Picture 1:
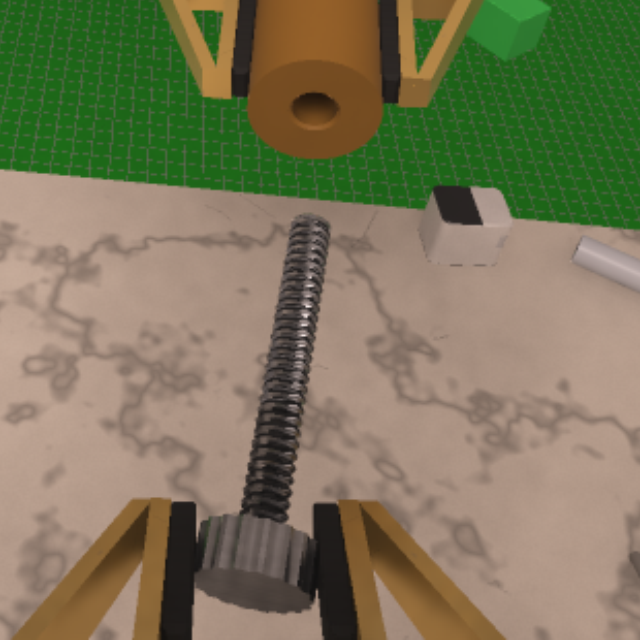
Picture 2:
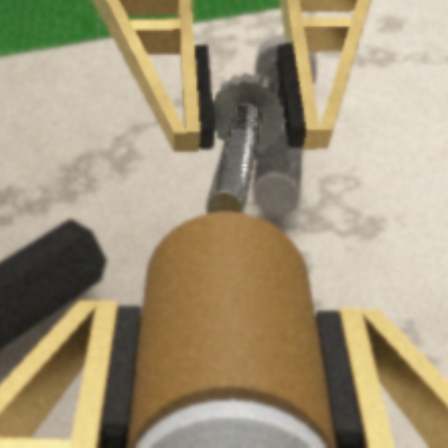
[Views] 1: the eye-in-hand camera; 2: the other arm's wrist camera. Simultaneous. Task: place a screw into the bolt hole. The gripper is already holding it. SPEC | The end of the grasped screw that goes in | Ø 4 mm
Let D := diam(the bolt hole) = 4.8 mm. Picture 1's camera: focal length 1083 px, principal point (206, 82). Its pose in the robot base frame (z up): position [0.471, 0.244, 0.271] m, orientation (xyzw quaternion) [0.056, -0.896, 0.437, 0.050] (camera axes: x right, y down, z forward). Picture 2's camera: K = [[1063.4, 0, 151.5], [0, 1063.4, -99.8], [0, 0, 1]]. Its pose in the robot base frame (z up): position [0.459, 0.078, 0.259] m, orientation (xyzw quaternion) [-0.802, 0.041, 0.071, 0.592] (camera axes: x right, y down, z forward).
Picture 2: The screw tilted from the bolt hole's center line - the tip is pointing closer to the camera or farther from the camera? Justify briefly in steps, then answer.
Tip at (224, 209)
30 mm back along its center line: (247, 116)
If it were straight, that would be at (221, 87)
The difference has a component of 28.3 px farther from the camera
At about 7.28 px/mm, that's 28.3 / 7.28 = 3.9 mm
Its back end leans asin(3.9 / 30) = 7° that way, so its tip points closer to the camera
Final answer: Closer
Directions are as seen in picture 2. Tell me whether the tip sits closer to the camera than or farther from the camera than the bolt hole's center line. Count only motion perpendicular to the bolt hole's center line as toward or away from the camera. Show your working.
Picture 2: tip at (224, 209), bolt hole at (227, 286)
Picture 1: tip at (311, 224), bolt hole at (314, 111)
Let g be the gap along the axis, d the offset away from picture 2's camera, and s the offset to the right in picture 2
s ≈ 0.0 mm
In picture 2 it looks 7.2 mm out along the axis: 0.55 g - 0.83 d = 7.2
In picture 1 it looks 10.8 mm out along the axis: 0.68 g + 0.73 d - 0.04 s = 10.8
Solving: g = 14.7 mm, d = 1.1 mm
Final answer: Farther
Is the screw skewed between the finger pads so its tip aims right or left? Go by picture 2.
Left
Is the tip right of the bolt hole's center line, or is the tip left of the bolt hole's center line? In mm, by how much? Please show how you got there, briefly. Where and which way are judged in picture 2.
Tip at (224, 209), bolt hole at (227, 286)
Gap along the axis ≈ 14.7 mm
Pushed straight in, it lands at (226, 297)
Its miss has a component of 0.6 px left
Scale that way ≈ 11.61 px/mm
Offset = 0.6 / 11.61 = 0.1 mm
Final answer: Left, 0.1 mm
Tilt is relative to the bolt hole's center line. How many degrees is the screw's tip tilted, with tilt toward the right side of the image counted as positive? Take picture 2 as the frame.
-6°
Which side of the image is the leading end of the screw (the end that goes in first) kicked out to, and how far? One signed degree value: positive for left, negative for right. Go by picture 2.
6°
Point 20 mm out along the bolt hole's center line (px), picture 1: (310, 260)
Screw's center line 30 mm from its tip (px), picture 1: (259, 543)
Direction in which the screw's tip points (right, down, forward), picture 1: [0.20, -0.74, 0.64]
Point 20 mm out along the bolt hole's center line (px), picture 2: (224, 173)
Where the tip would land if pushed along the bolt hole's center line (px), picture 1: (314, 119)
